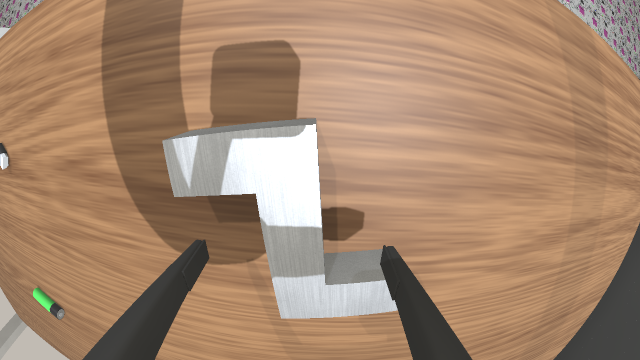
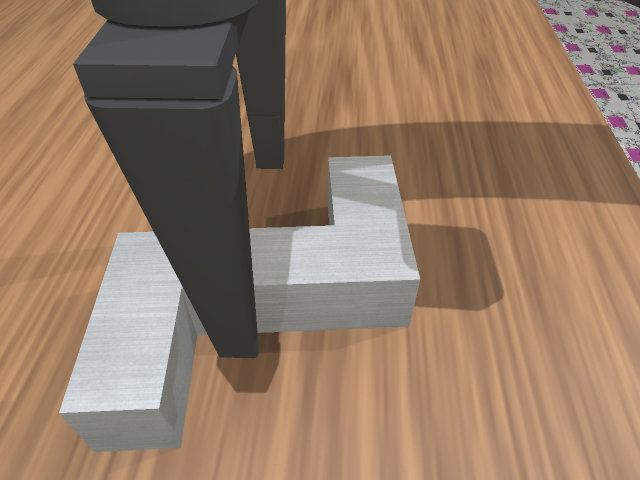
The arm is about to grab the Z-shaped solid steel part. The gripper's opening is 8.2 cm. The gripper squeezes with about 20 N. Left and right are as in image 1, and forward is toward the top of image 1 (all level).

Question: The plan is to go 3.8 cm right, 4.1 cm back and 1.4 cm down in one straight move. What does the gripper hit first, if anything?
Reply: The Z-shaped solid steel part
